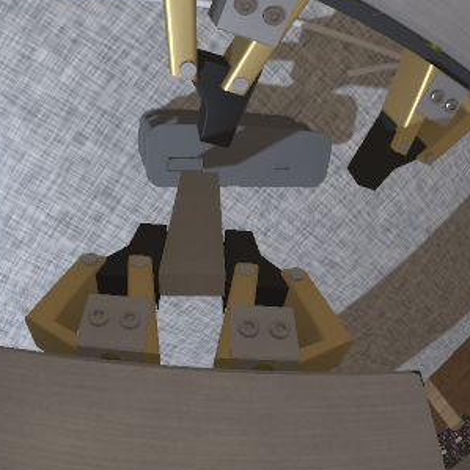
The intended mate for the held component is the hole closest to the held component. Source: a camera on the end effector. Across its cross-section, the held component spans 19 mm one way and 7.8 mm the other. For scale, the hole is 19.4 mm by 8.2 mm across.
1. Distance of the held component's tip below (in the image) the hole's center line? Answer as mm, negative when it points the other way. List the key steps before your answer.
Tip at x=199, y=178, hole at x=186, y=164
Gap along the axis ≈ 14.2 mm
Pushed straight in, it lands at x=194, y=170
Its miss has a component of 6.9 px toward the bottom of the picture
Scale that way ≈ 1.73 px/mm
Offset = 6.9 / 1.73 = 4.0 mm
Answer: +4.0
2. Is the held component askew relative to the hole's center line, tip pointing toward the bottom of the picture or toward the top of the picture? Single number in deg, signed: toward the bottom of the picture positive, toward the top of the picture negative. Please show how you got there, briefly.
Tip at x=199, y=178
50 mm back along its center line: x=196, y=217
If it were straight, that would be at x=227, y=220
The difference has a component of 4.2 px toward the top of the picture
At about 2.25 px/mm, that's 4.2 / 2.25 = 1.9 mm
Its back end leans asin(1.9 / 50) = 2° that way, so its tip points toward the bottom of the picture
Answer: +2
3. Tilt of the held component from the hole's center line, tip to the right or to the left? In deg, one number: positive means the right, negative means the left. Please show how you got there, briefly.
Tip at x=199, y=178
50 mm back along its center line: x=196, y=217
If it were straight, that would be at x=227, y=220
The difference has a component of 30.2 px to the left
At about 2.44 px/mm, that's 30.2 / 2.44 = 12.4 mm
Its back end leans asin(12.4 / 50) = 14° that way, so its tip points to the right
Answer: +14
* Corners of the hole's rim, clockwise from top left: x=168, y=157, x=204, y=157, x=203, y=171, x=168, y=171
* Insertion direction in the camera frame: [-0.25, -0.52, 0.82]
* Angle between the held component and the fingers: 13°
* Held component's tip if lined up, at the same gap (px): x=191, y=172
